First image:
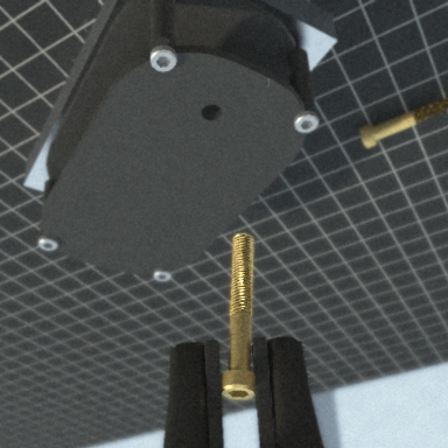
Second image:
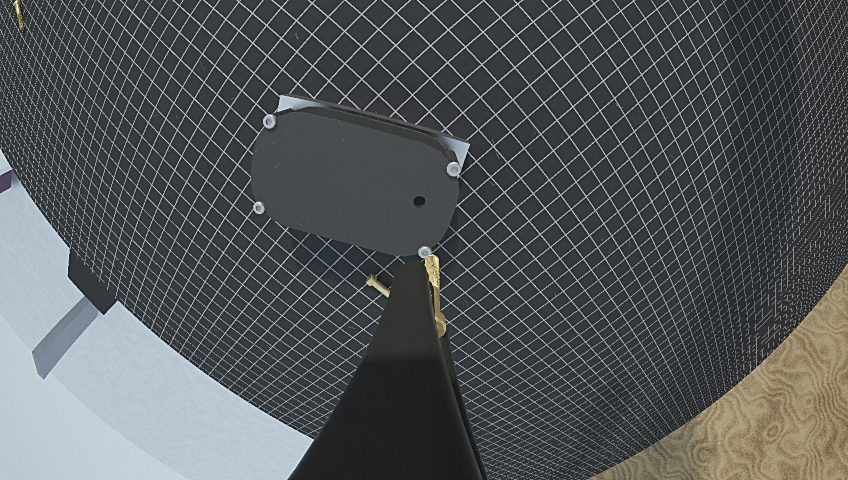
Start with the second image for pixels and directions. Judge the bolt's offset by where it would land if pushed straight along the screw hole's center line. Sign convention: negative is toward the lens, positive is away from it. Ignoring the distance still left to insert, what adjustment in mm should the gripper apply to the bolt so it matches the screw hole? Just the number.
-3.7

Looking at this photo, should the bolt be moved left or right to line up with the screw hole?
It should be moved left.

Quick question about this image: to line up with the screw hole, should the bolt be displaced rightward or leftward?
It should be displaced leftward.

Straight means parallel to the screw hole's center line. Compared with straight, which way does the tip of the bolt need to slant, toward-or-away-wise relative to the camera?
Toward the camera

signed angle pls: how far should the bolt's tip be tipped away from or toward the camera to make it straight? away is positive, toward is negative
-4.8°

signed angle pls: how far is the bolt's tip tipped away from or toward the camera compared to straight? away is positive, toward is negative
+4.8°
